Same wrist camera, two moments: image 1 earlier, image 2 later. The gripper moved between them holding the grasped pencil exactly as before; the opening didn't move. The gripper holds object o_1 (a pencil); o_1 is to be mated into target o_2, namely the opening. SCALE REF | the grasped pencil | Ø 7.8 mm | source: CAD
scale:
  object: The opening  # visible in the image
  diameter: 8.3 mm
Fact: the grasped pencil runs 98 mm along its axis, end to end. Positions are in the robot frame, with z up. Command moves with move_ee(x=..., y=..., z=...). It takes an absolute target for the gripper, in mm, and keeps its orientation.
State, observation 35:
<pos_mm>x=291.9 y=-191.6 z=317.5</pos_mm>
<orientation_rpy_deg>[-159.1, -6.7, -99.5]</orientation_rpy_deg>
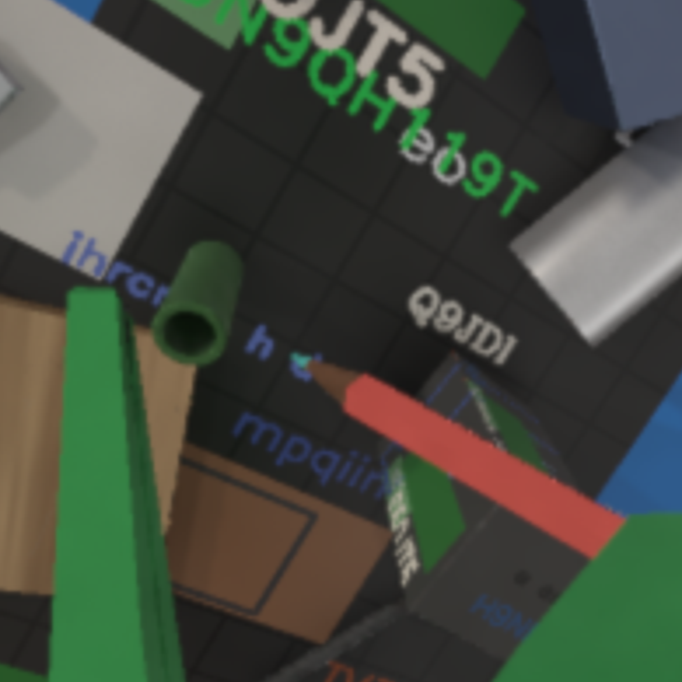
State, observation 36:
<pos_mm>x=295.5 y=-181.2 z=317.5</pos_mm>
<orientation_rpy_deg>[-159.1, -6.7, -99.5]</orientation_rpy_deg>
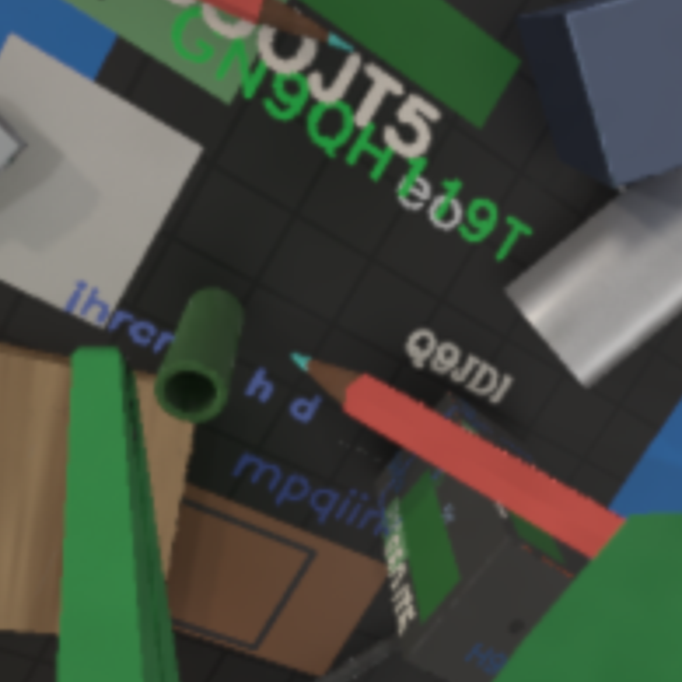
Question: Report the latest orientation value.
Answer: [-159.1, -6.7, -99.5]

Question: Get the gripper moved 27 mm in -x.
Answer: move_ee(x=268.5, y=-181.2, z=317.5)
